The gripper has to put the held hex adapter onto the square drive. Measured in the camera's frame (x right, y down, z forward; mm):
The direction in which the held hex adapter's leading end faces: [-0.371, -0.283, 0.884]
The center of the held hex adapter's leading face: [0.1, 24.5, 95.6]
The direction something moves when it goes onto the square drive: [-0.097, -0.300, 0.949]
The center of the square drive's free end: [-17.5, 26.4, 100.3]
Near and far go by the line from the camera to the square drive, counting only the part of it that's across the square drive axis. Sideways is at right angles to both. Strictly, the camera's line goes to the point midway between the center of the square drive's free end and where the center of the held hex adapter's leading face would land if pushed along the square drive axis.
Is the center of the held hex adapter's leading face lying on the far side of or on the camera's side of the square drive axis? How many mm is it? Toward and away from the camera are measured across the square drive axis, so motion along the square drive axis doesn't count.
3.3 mm to the camera's side
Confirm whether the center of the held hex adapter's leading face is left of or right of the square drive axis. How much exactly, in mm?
17.1 mm right
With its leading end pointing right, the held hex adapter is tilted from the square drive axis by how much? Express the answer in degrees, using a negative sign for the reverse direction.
-16
